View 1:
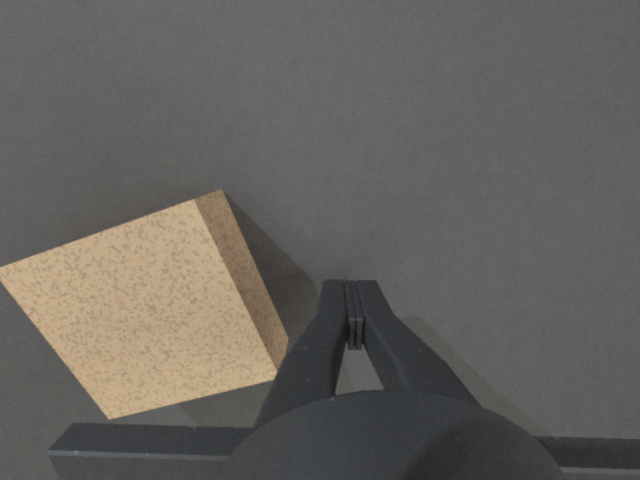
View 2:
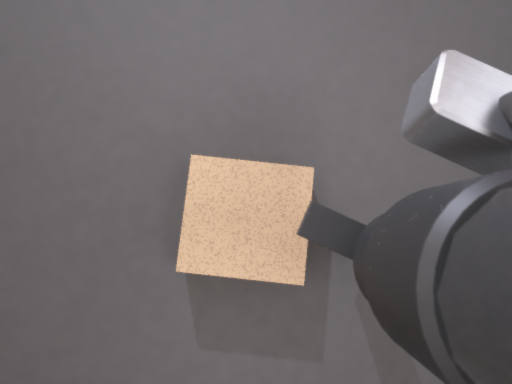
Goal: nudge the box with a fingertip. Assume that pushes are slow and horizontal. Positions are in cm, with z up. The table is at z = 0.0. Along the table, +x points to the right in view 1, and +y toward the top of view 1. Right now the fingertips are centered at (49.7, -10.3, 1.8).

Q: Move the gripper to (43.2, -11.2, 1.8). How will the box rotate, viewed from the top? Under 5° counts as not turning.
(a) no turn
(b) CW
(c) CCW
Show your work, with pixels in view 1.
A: The push goes from (349, 292) to (213, 307).
In view 1, it goes mostly left.
The center of mass is at (162, 309). Projected to the push's height, it's at (158, 314).
The push's line passes through the center of mass.
Pushing left, through the center of mass, slides it with almost no turn.
Answer: a
